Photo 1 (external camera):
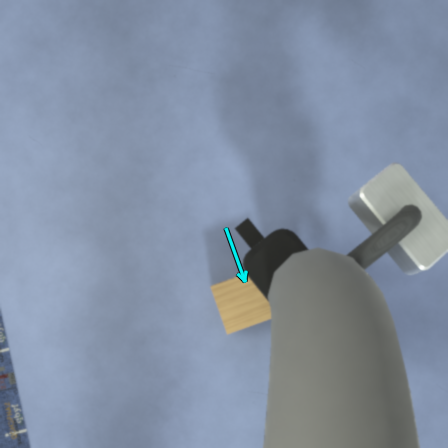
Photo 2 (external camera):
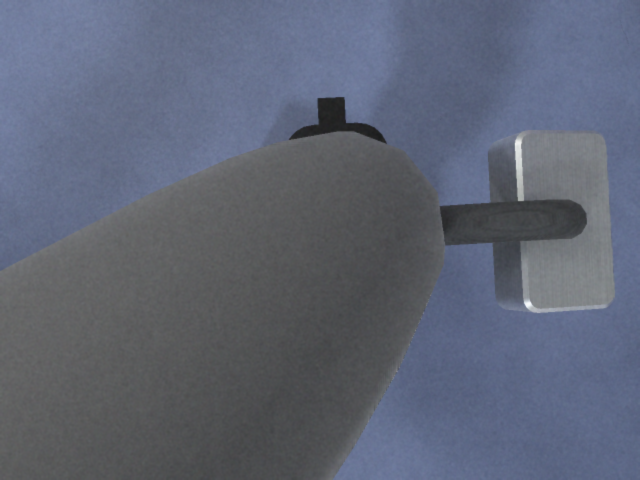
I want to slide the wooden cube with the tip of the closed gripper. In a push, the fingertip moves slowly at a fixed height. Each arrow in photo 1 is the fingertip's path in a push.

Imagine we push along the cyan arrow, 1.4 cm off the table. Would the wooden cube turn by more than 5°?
Yes.
